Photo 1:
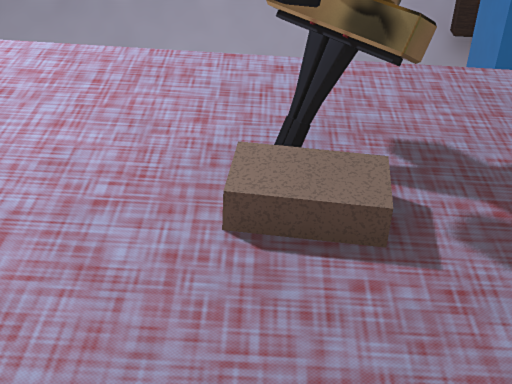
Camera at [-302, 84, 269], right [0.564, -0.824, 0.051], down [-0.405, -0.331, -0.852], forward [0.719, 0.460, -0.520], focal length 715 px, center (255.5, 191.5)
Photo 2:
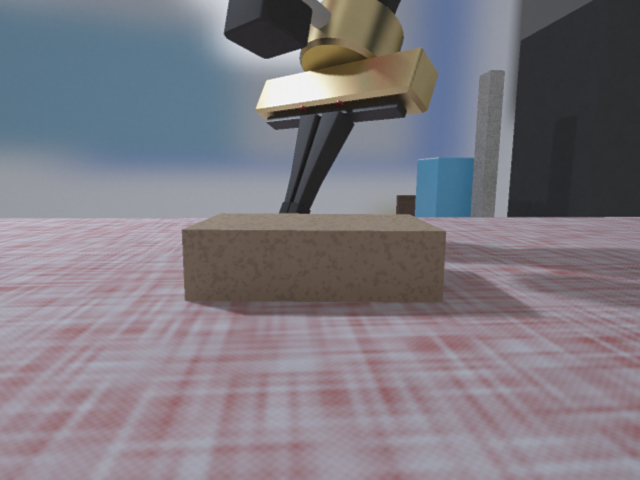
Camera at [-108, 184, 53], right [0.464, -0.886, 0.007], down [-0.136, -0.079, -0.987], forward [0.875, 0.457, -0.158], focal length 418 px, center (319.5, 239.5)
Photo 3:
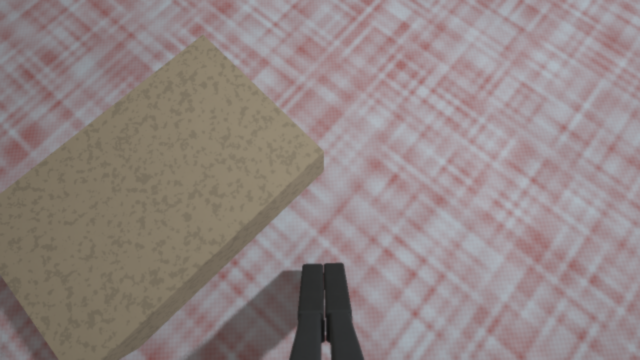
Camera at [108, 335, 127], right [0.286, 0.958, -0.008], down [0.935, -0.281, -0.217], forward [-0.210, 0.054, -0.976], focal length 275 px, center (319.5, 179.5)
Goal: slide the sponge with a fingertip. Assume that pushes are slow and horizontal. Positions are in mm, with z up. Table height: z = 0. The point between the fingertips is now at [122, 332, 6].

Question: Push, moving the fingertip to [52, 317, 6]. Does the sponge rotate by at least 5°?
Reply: Yes.
